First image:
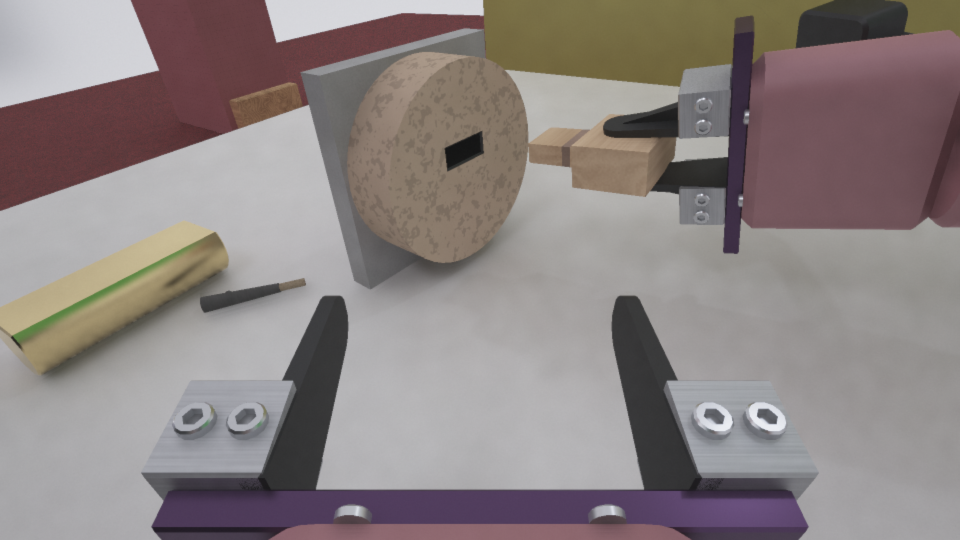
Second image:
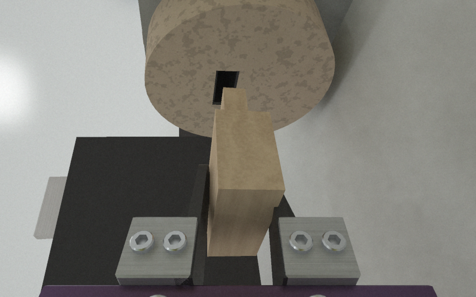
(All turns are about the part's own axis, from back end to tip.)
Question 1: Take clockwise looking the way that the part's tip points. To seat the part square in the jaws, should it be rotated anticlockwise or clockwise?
Anticlockwise
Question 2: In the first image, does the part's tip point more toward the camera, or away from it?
Away
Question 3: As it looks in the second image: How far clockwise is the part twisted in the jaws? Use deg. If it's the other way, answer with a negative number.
8
